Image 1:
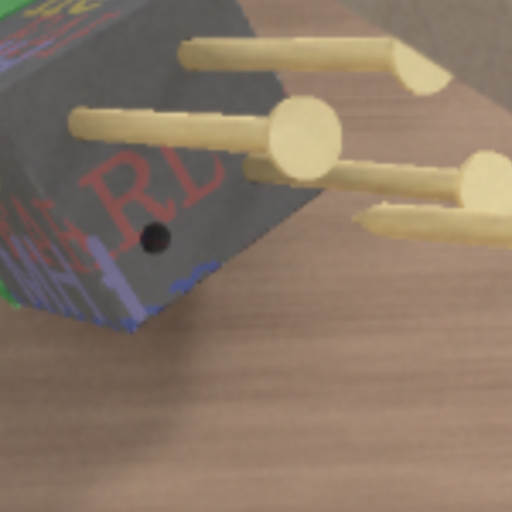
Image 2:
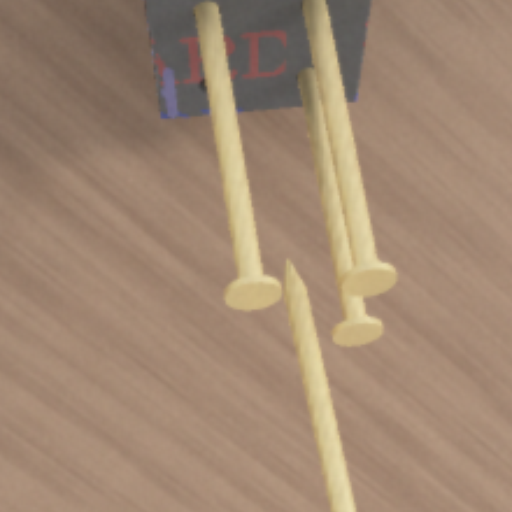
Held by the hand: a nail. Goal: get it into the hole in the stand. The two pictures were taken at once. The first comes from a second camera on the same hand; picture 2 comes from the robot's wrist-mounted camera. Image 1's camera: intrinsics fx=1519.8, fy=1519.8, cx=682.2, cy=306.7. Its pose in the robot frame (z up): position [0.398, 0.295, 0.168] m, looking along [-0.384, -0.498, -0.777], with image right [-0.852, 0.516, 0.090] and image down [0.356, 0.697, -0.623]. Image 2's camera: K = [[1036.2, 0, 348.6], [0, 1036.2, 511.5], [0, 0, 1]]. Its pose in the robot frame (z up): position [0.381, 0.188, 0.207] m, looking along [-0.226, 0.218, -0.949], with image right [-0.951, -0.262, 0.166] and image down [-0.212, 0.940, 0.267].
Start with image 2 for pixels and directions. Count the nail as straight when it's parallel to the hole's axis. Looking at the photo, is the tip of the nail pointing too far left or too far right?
It's pointing too far left.

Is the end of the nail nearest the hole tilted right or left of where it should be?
left
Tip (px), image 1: x=353, y=218
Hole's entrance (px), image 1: x=155, y=238
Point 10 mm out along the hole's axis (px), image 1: x=196, y=245
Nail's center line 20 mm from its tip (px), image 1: x=473, y=227
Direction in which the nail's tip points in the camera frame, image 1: [-0.74, -0.08, 0.67]
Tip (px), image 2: x=287, y=259
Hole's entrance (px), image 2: x=210, y=84
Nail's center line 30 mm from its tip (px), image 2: x=327, y=440
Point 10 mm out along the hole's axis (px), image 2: x=219, y=137
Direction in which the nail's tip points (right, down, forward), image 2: [-0.21, -0.94, 0.26]
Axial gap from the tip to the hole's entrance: 33.5 mm
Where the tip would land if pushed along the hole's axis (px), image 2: x=255, y=76
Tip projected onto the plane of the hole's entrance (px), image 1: x=198, y=198

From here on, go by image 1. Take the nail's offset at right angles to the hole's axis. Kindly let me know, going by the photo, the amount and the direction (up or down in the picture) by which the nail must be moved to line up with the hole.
Down, 5.6 mm

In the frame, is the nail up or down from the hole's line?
It's up from the line in the frame.
